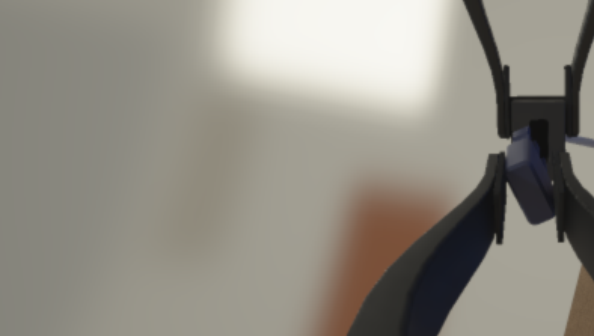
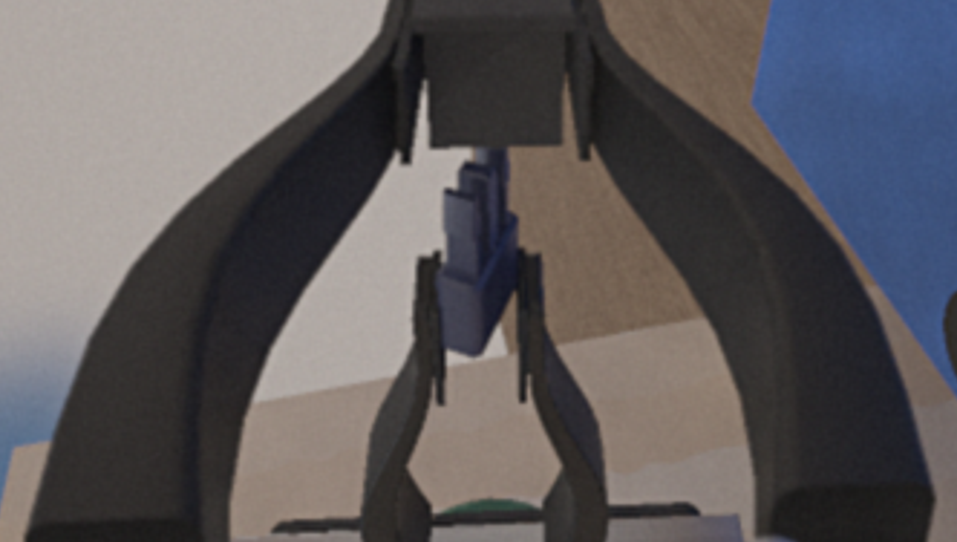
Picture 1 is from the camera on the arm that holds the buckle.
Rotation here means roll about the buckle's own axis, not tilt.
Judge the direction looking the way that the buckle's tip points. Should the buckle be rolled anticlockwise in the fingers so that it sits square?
No

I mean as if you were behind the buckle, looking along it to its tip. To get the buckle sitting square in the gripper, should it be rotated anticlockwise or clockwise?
Clockwise

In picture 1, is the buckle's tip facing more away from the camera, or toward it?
Away

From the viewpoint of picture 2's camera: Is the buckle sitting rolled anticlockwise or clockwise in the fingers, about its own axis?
Clockwise
